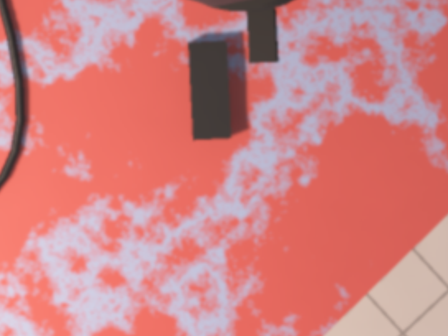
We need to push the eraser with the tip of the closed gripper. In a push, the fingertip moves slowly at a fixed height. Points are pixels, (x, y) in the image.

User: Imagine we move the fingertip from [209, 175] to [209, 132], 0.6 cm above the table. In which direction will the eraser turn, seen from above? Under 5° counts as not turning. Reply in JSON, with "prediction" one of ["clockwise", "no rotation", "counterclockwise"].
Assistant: {"prediction": "no rotation"}
